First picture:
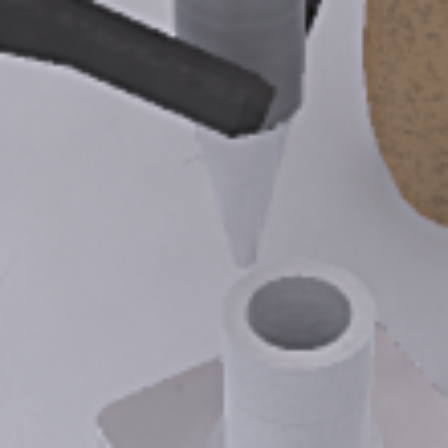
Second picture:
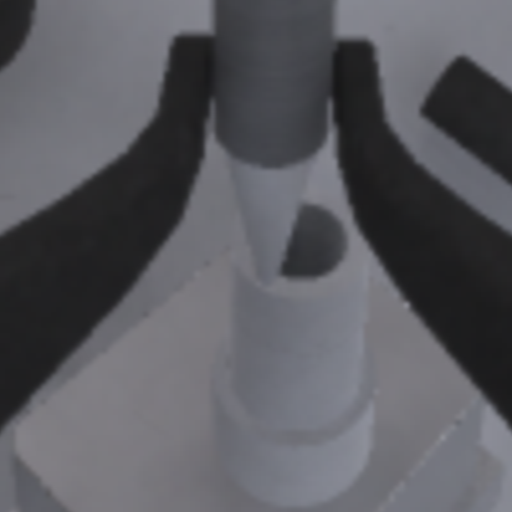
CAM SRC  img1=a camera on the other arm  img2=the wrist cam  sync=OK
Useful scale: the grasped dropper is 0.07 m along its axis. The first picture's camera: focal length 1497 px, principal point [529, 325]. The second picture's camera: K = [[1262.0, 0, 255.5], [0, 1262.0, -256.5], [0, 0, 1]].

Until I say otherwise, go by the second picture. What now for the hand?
Shift the grasped dropper 0.0037 m right and 0.0075 m away from the camera. Then push it straight in.
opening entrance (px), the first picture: [299, 312]
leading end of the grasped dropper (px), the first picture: [244, 261]
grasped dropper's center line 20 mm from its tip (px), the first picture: [241, 119]
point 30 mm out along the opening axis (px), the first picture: [303, 94]
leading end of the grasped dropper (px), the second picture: [267, 278]
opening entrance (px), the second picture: [300, 239]
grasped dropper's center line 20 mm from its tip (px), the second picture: [270, 147]
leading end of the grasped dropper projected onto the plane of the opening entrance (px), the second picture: [267, 290]
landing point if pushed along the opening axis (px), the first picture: [244, 275]
